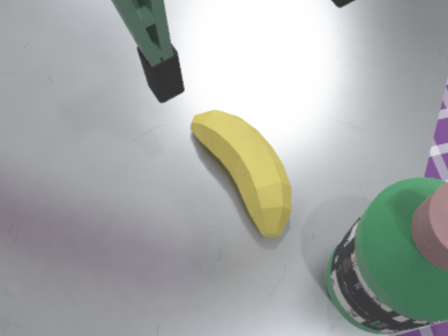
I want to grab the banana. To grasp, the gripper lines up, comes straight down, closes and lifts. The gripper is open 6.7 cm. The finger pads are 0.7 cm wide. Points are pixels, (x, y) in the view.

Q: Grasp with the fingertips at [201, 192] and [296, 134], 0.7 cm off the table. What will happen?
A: It's held firmly, and lifts cleanly.
